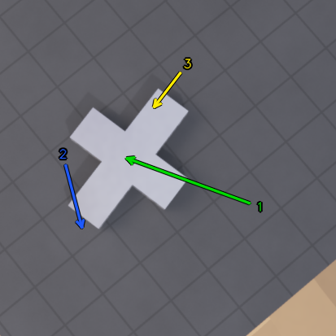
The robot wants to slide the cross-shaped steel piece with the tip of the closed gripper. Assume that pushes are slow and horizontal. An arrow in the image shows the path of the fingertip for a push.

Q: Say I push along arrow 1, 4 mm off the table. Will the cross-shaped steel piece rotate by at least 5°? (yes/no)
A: no
